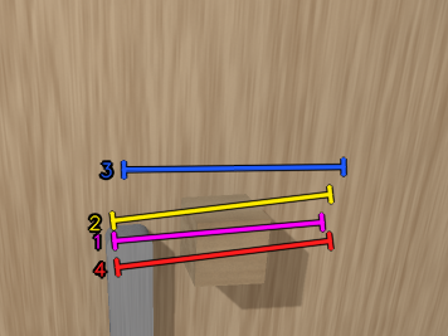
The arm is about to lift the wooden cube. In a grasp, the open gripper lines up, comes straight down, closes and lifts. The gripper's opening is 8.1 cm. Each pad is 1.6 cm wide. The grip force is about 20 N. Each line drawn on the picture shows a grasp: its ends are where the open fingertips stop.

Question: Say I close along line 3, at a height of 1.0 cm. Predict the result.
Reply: The fingers miss it, and close on air.
